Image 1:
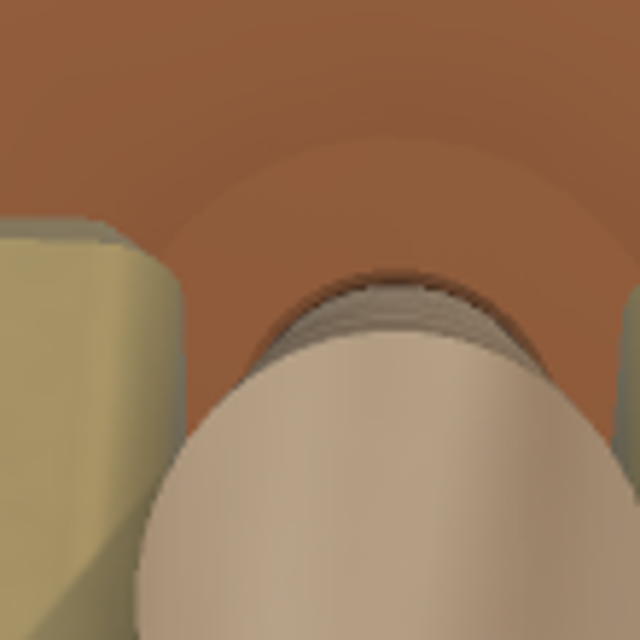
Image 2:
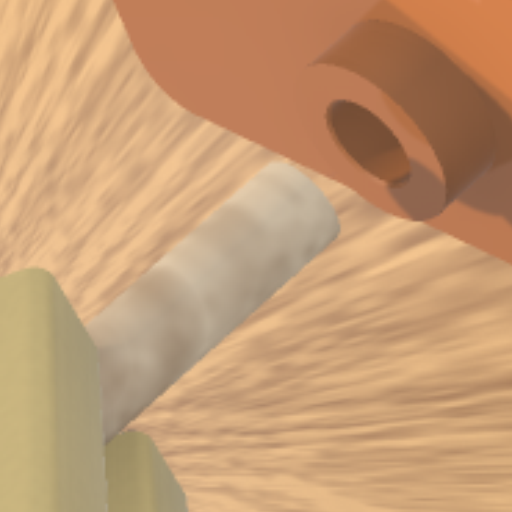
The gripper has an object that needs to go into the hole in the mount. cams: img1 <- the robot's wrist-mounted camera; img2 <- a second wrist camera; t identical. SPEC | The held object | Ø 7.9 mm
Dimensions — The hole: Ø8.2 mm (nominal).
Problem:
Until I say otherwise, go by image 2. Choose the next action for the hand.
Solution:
It's lined up and straight, so push it straight in.
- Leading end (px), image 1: [396, 452]
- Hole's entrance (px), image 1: [395, 443]
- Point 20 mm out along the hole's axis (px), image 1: [395, 490]
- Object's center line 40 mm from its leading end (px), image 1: [396, 587]
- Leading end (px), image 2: [302, 200]
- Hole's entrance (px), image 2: [367, 144]
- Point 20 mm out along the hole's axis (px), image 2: [181, 310]
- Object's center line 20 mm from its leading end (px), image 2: [113, 368]
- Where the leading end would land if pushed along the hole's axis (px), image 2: [366, 144]
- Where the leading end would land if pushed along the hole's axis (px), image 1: [396, 438]
